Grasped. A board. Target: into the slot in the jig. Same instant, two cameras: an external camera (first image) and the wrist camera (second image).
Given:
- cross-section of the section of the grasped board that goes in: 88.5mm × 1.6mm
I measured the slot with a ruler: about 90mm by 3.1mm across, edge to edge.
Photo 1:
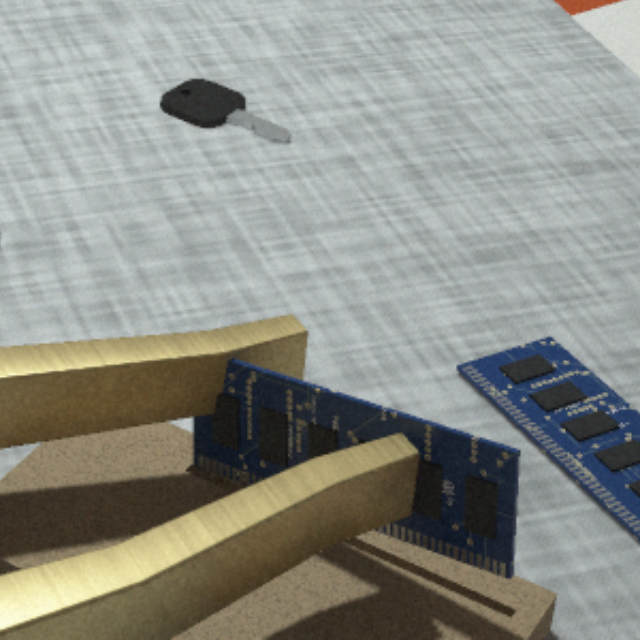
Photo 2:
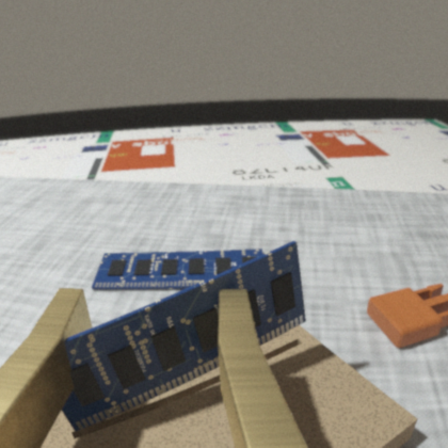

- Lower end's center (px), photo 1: x=345, y=518
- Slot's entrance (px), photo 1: x=343, y=537
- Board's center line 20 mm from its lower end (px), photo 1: x=346, y=447
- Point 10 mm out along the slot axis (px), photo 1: x=347, y=506
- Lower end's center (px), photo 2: x=196, y=376
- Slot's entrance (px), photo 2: x=196, y=388
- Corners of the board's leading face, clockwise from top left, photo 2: x=80, y=426, x=298, y=322, x=301, y=324, x=81, y=429
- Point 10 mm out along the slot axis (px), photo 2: x=194, y=368
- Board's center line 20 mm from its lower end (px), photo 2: x=181, y=332
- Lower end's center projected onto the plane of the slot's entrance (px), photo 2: x=197, y=389
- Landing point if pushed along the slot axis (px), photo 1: x=342, y=539
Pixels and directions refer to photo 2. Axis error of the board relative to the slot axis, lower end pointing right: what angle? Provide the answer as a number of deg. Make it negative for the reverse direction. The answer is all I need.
9
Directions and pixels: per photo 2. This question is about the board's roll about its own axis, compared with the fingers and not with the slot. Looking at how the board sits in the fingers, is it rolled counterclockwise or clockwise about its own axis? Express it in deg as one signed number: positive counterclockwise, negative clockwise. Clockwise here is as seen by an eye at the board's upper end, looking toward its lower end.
28
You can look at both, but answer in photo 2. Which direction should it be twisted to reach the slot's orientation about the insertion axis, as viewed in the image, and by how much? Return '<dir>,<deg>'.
counterclockwise,3
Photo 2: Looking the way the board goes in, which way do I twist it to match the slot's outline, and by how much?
Counterclockwise, 3°
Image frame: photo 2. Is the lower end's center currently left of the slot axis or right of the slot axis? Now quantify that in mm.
0.4 mm right
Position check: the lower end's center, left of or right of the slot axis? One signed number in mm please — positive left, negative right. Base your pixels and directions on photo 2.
-0.4
